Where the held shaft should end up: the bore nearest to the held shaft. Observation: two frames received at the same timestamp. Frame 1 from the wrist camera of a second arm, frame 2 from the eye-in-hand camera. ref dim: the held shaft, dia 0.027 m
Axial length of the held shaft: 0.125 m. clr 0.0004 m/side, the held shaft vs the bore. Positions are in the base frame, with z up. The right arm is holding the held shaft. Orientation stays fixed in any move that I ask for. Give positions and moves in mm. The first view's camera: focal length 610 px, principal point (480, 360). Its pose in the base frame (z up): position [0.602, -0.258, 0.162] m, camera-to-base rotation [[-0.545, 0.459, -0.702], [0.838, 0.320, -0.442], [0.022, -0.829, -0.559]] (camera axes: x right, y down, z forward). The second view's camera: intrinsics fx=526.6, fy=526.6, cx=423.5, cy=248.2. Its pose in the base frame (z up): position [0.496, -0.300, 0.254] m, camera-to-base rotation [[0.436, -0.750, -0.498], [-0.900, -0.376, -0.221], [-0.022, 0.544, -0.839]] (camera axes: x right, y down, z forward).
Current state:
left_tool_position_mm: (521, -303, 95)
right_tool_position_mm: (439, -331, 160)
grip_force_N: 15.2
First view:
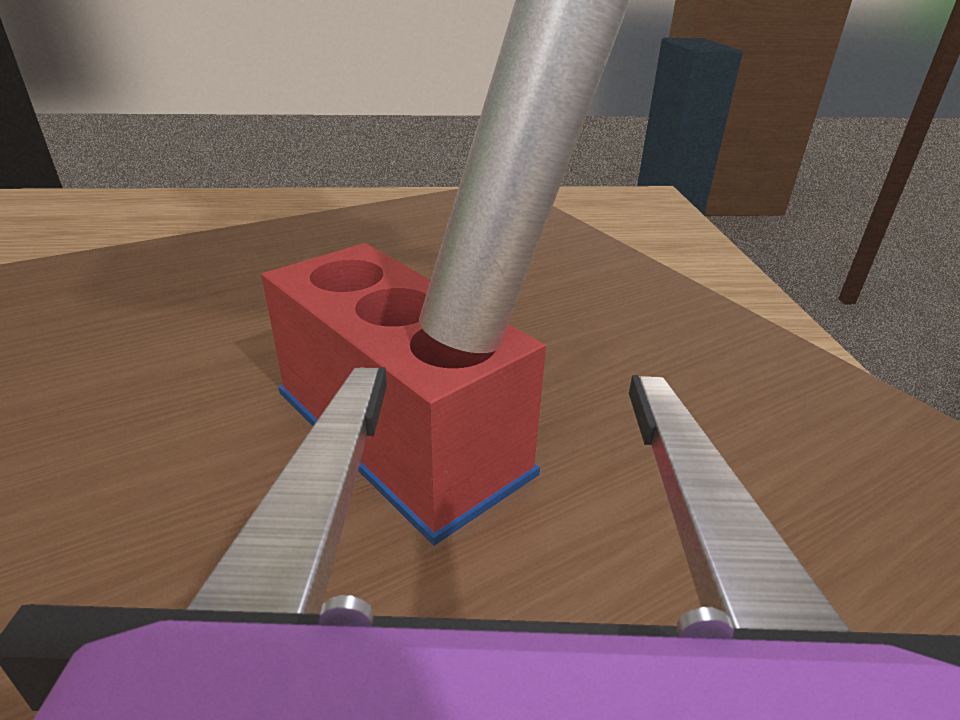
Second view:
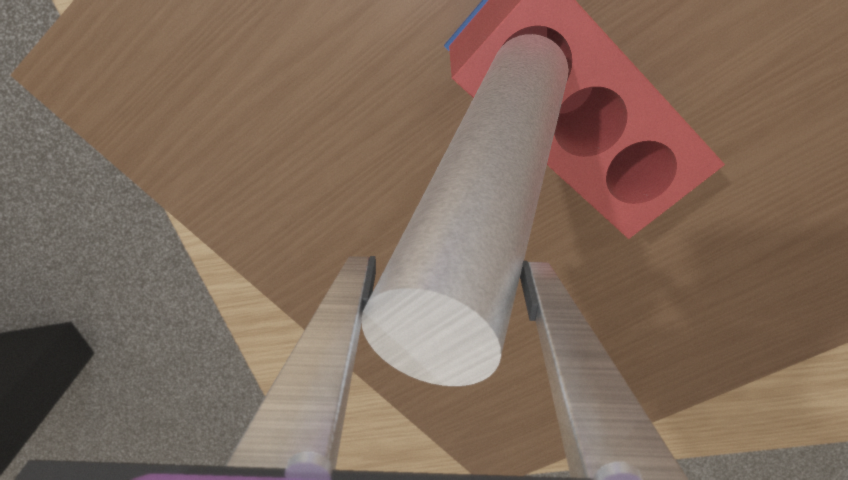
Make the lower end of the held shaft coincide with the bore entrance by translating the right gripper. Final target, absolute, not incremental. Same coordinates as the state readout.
(441, -332, 156)
